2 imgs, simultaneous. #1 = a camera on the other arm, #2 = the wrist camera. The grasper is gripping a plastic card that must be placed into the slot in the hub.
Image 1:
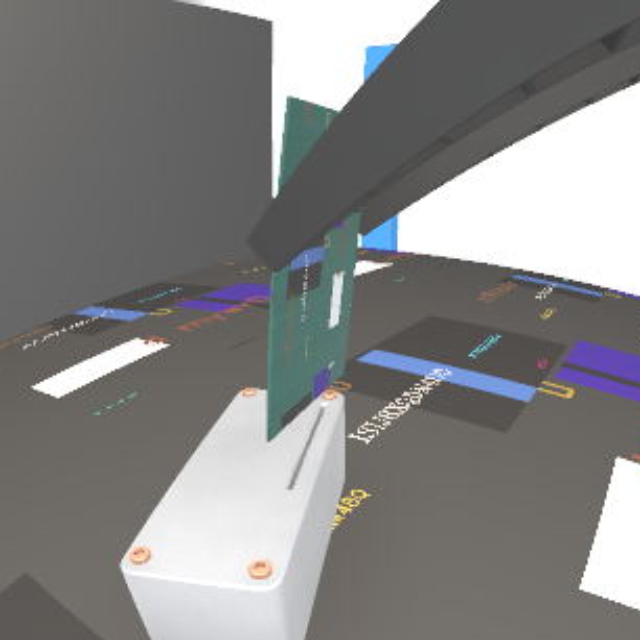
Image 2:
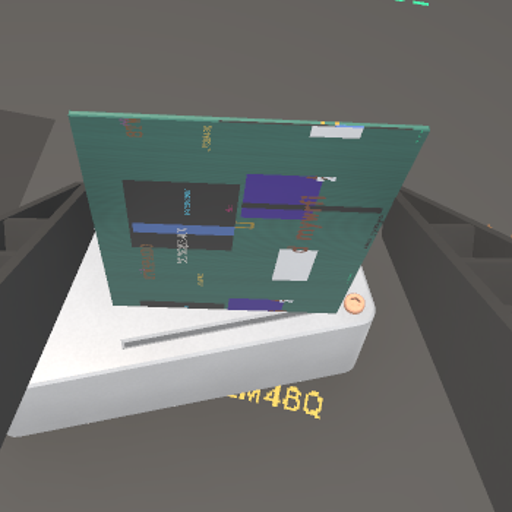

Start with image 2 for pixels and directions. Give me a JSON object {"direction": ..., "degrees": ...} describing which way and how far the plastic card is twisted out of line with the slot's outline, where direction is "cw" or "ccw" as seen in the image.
{"direction": "cw", "degrees": 12.7}
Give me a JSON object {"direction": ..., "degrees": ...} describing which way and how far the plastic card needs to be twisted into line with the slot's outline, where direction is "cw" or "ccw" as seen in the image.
{"direction": "ccw", "degrees": 12.7}
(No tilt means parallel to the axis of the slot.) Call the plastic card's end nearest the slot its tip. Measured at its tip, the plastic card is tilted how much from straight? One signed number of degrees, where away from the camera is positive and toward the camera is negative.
+5.4°
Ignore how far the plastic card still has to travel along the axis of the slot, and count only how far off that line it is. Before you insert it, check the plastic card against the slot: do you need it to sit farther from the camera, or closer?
Farther
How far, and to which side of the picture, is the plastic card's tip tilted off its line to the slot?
2.0° to the left
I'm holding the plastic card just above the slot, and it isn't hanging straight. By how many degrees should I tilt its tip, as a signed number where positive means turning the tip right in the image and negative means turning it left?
2.0°
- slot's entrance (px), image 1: (308, 440)
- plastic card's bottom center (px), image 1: (310, 403)
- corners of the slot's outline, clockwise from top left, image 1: (321, 404), (325, 404), (292, 486), (287, 486)
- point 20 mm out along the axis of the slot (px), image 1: (305, 383)
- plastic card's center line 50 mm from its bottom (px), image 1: (323, 239)
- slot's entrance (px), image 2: (229, 324)
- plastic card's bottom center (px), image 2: (224, 308)
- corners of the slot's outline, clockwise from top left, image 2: (127, 341), (326, 303), (328, 308), (128, 345)
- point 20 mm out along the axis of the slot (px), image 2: (230, 290)
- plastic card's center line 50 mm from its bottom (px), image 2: (236, 221)
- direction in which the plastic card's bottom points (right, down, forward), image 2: [-0.04, 0.47, 0.88]
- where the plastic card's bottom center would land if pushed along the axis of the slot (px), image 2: (224, 330)
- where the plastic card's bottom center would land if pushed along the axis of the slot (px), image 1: (312, 442)
